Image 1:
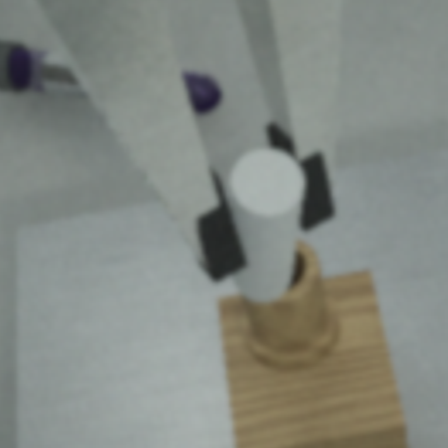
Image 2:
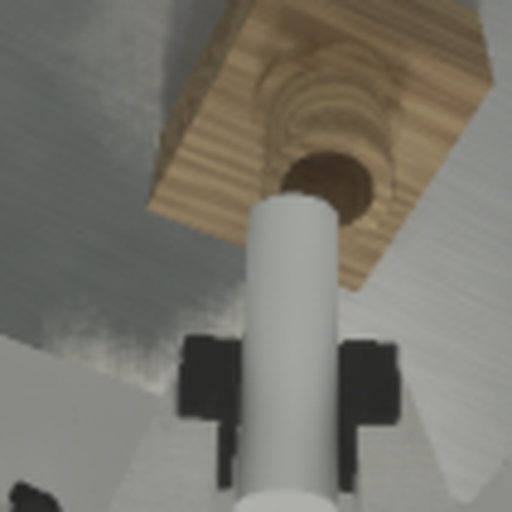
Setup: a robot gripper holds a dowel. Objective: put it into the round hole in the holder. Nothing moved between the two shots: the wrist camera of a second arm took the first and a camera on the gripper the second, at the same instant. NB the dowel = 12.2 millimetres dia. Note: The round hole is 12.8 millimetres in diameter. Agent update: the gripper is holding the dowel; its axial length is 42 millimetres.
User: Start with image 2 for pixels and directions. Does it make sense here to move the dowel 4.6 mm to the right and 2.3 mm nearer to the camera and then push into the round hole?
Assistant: Not yet. Tilt the dowel's tail end 20° nearer to the camera, pivoting on its tip. Then make that move, and slide it straight in.
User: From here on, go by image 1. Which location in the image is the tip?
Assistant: [261, 274]
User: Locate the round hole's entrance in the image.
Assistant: [277, 268]
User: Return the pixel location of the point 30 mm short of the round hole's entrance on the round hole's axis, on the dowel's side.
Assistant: [252, 168]
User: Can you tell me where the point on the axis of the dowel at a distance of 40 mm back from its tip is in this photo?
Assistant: [267, 188]
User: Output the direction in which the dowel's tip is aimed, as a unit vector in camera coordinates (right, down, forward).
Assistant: [-0.13, 0.24, 0.96]
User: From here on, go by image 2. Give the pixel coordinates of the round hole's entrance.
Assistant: [327, 190]
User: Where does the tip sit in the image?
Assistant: [293, 220]
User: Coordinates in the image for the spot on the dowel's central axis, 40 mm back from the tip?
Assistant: [286, 492]
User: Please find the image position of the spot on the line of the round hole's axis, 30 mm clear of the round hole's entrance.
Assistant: [328, 331]
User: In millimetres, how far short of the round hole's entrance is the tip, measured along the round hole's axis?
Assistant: 3.9 mm
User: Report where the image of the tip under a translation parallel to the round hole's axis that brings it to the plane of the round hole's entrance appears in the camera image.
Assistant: [294, 204]
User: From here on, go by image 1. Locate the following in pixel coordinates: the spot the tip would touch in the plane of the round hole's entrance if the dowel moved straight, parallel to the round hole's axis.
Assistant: [264, 285]
